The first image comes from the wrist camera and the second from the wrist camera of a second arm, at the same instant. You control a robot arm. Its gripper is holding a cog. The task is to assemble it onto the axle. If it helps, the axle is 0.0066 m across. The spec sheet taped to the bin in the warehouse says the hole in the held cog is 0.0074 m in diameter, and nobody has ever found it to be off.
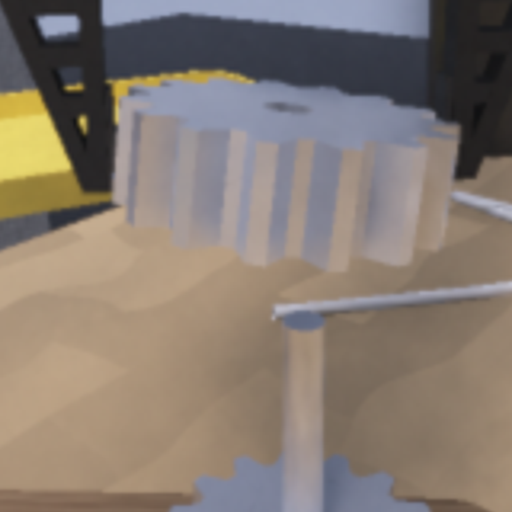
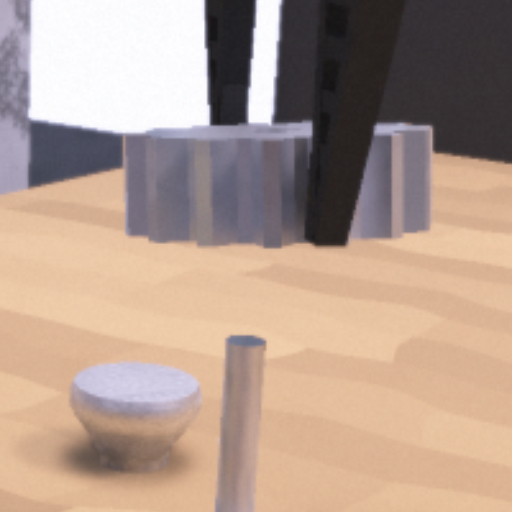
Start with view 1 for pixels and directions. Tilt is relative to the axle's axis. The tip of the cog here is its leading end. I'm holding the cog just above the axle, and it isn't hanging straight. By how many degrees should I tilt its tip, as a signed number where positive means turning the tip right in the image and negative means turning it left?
6°

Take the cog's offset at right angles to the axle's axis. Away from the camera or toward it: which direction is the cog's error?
Toward the camera.

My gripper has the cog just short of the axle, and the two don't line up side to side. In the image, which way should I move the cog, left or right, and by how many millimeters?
Right, 4 mm

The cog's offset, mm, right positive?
-4 mm

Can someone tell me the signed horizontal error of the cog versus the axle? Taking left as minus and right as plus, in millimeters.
-4 mm

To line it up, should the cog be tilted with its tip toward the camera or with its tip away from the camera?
Tilt it 4° with its tip away from the camera.

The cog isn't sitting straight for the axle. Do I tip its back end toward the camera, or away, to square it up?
Toward
